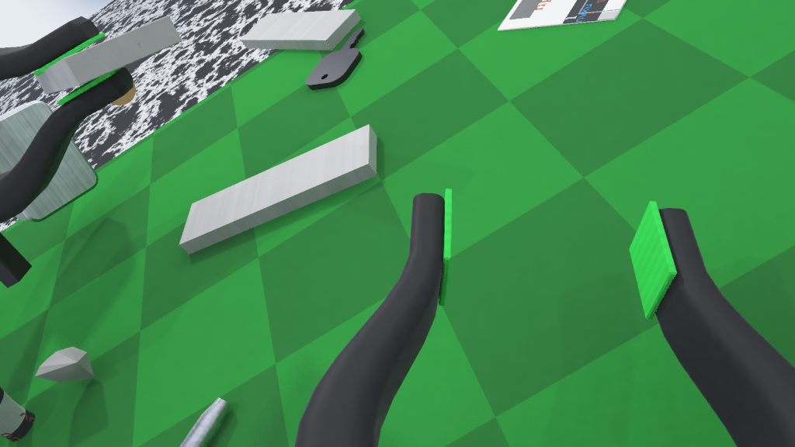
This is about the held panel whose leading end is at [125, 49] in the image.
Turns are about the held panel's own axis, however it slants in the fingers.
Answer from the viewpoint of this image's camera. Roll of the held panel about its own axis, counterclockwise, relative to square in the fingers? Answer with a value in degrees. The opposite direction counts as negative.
-8

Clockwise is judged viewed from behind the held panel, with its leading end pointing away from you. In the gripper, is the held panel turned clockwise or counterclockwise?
counterclockwise

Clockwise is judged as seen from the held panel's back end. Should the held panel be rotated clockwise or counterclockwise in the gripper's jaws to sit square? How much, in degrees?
clockwise, 8°
